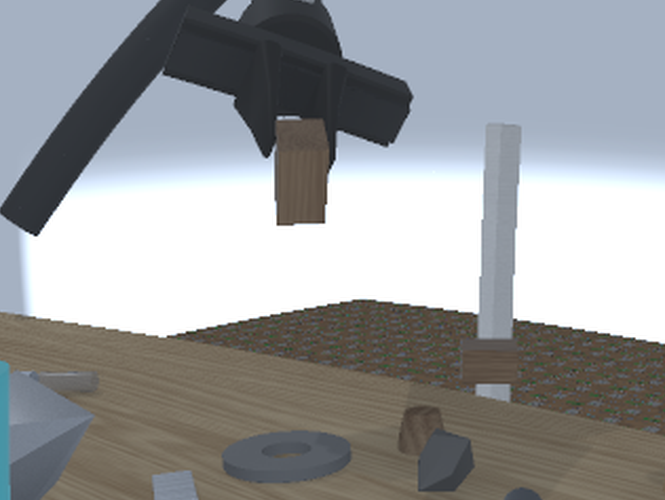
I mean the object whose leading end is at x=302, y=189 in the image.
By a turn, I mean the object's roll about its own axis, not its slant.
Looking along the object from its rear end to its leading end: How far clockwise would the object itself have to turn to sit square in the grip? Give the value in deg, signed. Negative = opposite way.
-21
